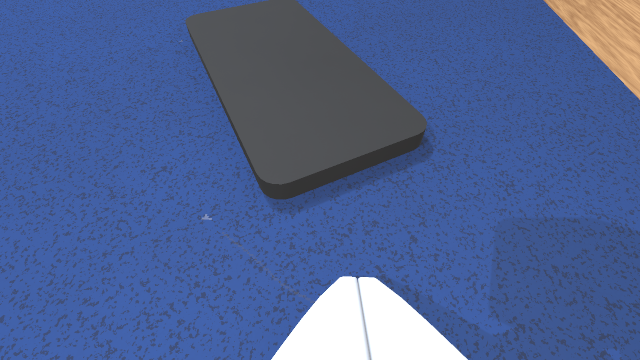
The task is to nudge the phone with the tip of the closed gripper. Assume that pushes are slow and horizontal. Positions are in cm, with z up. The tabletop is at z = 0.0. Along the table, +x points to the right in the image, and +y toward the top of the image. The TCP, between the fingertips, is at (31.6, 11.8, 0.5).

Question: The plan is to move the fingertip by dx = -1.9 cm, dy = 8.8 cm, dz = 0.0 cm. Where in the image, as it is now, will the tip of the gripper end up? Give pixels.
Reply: (302, 102)

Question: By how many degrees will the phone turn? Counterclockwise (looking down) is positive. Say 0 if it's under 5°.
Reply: 0
